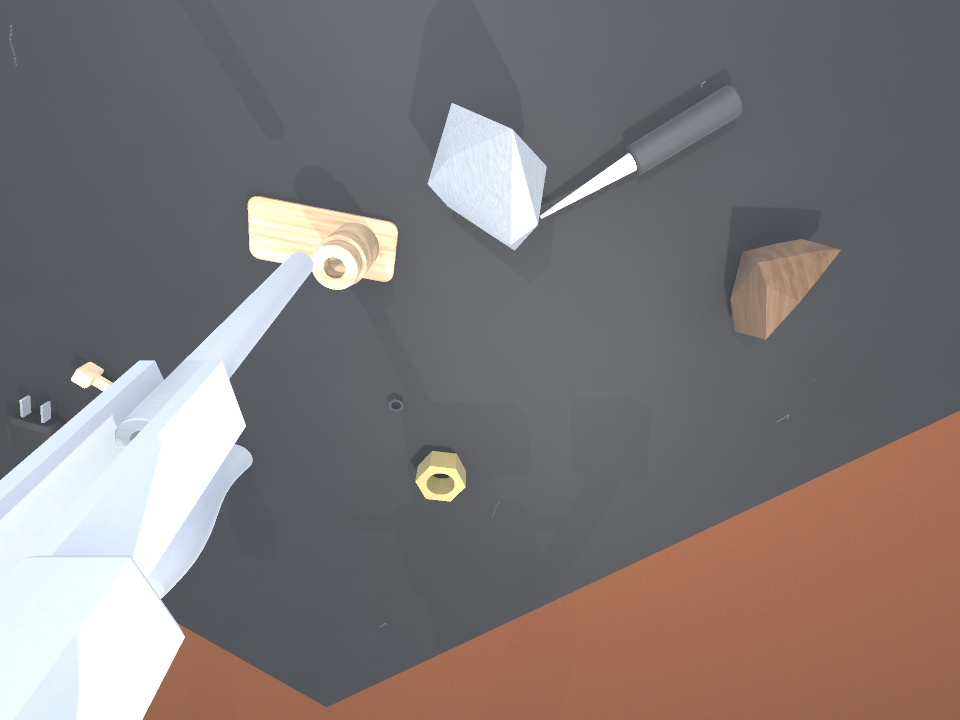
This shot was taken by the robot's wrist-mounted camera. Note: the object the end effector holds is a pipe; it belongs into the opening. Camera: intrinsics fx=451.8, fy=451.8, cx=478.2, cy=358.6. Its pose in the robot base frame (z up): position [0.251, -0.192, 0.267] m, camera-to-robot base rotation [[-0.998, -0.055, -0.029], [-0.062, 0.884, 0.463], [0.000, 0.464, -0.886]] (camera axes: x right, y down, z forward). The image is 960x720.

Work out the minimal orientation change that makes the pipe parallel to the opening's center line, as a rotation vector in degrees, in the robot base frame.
[0, 6, 0]
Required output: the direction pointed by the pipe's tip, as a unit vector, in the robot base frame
[0.10, 0.00, -0.99]
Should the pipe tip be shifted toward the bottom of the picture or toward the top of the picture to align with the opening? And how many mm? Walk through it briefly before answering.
Tip at (300, 264), opening at (334, 267)
Gap along the axis ≈ 27.8 mm
Pushed straight in, it lands at (321, 248)
Its miss has a component of 20.2 px toward the top of the picture
Scale that way ≈ 2.06 px/mm
Offset = 20.2 / 2.06 = 9.8 mm
So: 9.8 mm down
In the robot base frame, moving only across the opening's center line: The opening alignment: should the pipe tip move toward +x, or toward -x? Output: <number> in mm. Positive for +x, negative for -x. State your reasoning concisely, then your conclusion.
Move to the right ≈ 5.0 mm, along [-1.00, -0.06, 0.00]
Move toward the bottom of the picture ≈ 9.8 mm, along [-0.06, 1.00, 0.00]
x: 5.0 × -1.0 + 9.8 × -0.06 = -5.6 mm
So: -5.6
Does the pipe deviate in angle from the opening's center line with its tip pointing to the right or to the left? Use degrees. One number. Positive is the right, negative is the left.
-6
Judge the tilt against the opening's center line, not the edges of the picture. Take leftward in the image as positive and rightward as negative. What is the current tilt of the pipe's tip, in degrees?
6°
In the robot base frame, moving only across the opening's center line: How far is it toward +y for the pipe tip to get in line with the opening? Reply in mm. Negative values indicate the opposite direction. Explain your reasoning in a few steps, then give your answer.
Move to the right ≈ 5.0 mm, along [-1.00, -0.06, 0.00]
Move toward the bottom of the picture ≈ 9.8 mm, along [-0.06, 1.00, 0.00]
y: 5.0 × -0.06 + 9.8 × 1.0 = 9.5 mm
So: +9.5
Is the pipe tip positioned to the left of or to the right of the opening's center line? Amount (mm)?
5.0 mm left
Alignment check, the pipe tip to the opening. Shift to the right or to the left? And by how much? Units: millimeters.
5.0 mm right
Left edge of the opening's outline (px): (323, 267)
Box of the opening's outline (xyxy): [323, 257, 345, 278]
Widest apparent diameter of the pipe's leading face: 26 px
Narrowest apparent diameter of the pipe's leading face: 22 px
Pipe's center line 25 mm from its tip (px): (284, 282)
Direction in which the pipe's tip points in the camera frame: [-0.10, -0.46, 0.88]
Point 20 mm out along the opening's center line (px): (321, 280)
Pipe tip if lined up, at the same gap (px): (316, 286)
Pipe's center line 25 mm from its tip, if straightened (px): (277, 282)
